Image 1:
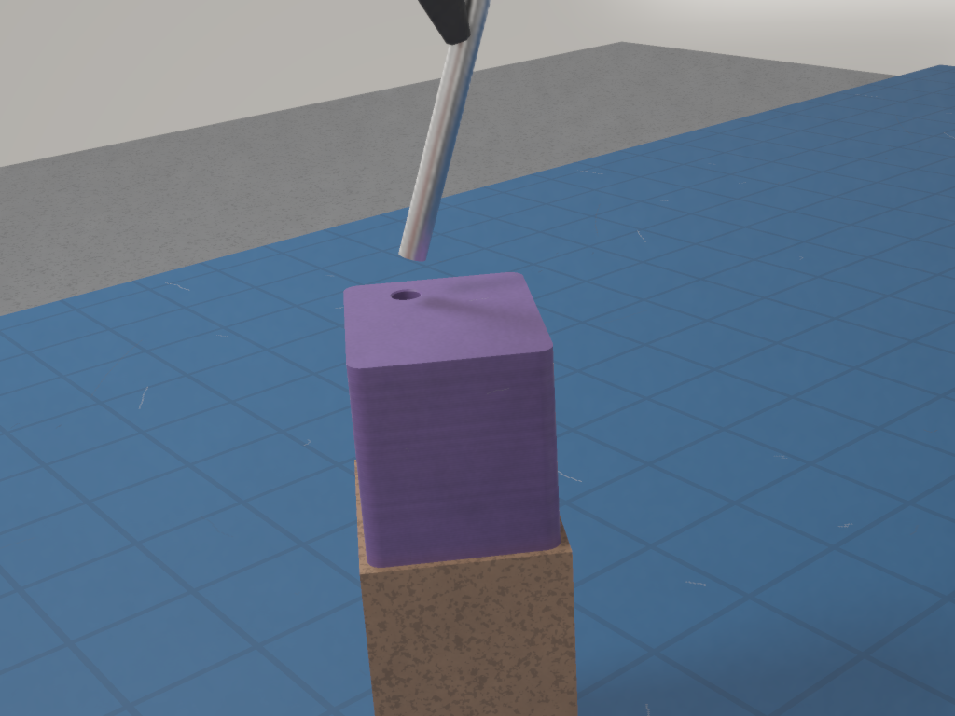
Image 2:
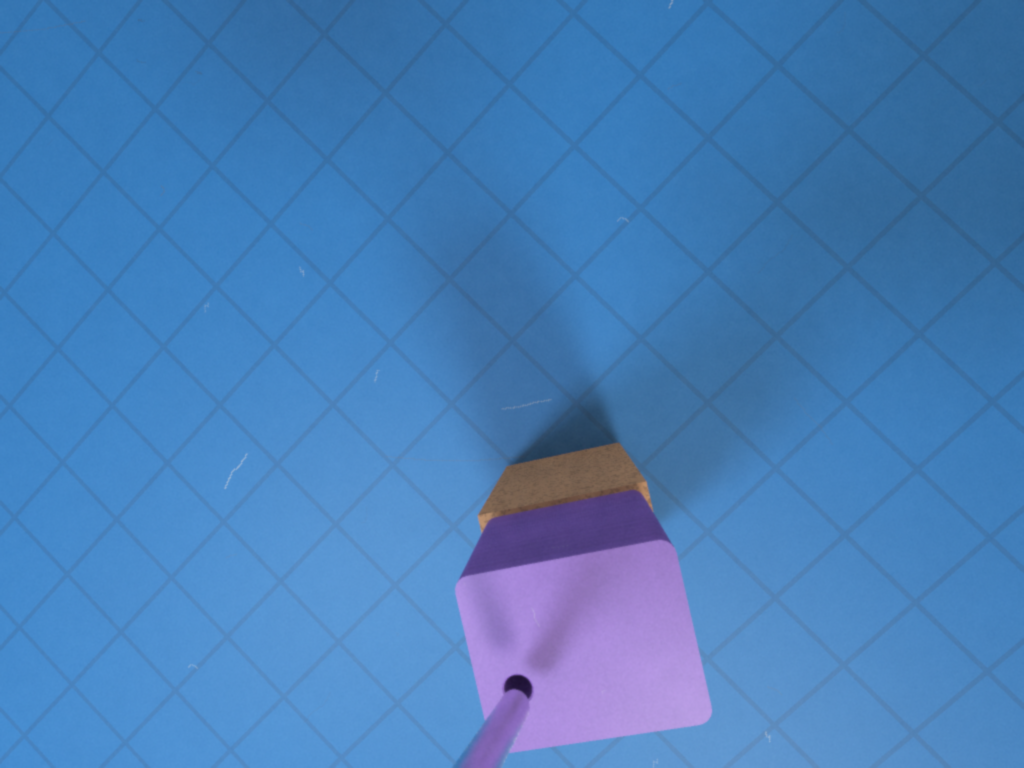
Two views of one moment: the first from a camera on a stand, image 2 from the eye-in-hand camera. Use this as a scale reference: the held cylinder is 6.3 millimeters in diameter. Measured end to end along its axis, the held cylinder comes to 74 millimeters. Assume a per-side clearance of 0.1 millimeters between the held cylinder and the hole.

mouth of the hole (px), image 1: [406, 294]
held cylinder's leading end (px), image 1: [412, 256]
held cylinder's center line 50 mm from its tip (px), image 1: [467, 33]
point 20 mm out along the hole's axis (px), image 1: [399, 209]
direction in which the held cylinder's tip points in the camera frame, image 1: [-0.25, 0.92, 0.31]
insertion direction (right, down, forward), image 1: [0.06, 0.92, 0.39]
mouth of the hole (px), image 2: [518, 689]
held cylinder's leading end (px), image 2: [514, 706]
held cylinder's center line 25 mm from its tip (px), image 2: [484, 757]
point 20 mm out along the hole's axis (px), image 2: [508, 755]
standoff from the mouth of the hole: 9.0 mm
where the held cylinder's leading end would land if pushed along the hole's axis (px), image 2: [518, 680]
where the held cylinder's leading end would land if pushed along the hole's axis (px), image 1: [415, 294]
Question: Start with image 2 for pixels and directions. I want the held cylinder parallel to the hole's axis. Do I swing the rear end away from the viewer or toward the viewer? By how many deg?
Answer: away, 16°
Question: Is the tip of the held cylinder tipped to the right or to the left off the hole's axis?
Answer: right
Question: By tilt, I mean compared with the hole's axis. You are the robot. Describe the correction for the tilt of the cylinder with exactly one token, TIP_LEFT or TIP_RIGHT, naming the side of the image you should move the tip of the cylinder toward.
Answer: TIP_LEFT
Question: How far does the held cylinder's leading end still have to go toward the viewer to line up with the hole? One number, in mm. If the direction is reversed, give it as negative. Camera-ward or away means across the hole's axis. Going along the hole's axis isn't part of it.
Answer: -2.1
